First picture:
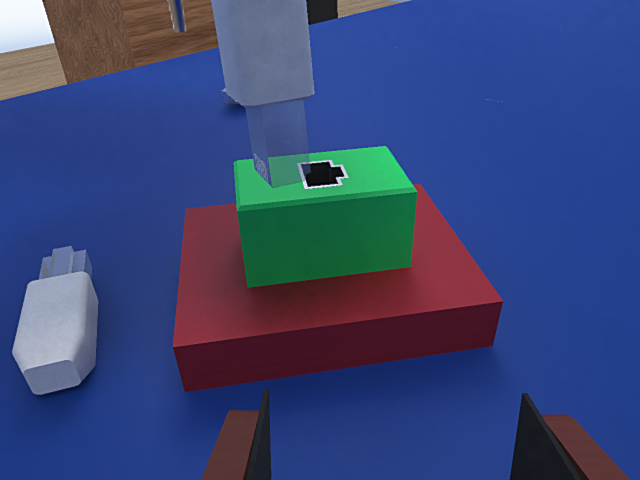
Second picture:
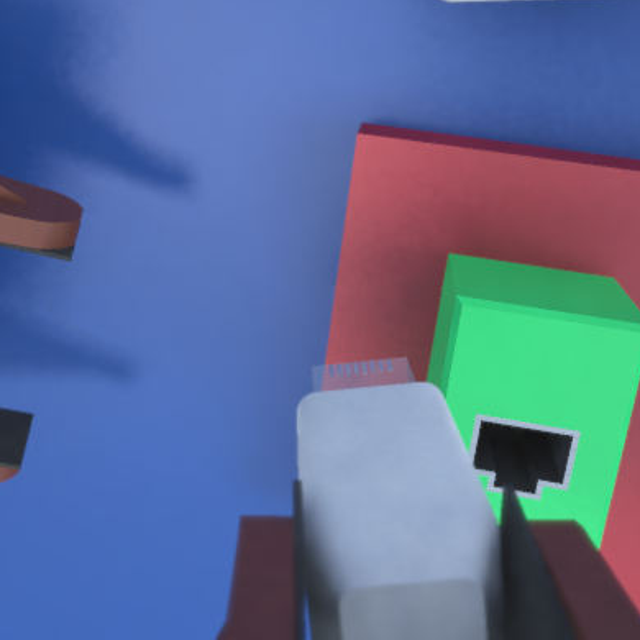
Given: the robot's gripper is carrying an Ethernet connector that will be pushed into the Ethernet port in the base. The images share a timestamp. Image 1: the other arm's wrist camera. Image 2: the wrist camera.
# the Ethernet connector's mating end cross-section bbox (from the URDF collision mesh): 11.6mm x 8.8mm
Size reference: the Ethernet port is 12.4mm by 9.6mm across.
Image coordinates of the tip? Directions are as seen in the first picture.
(279, 175)
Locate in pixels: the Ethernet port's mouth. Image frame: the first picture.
(318, 173)
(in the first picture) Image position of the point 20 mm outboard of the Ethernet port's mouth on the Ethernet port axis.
(316, 93)
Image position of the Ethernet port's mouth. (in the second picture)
(522, 452)
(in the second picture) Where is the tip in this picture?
(361, 386)
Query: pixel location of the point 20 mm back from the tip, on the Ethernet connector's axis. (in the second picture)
(377, 463)
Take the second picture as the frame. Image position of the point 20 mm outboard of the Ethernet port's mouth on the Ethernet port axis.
(544, 535)
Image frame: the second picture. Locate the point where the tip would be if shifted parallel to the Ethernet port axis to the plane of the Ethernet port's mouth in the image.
(365, 349)
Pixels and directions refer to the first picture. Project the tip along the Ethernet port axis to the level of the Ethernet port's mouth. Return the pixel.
(283, 229)
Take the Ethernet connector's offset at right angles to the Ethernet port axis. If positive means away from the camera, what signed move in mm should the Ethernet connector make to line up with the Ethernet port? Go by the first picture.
+24 mm
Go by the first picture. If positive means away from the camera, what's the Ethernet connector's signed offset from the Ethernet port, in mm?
-24 mm
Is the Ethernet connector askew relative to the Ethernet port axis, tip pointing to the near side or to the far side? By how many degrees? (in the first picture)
Near side, 7°
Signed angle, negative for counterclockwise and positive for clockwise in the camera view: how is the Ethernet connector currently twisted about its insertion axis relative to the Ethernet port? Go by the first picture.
-13°
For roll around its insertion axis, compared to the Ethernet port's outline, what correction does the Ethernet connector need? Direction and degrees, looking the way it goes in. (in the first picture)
Clockwise 13°
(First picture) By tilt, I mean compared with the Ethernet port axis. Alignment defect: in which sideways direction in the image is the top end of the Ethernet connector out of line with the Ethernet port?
Left
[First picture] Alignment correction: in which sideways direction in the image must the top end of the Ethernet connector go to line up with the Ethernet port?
Right
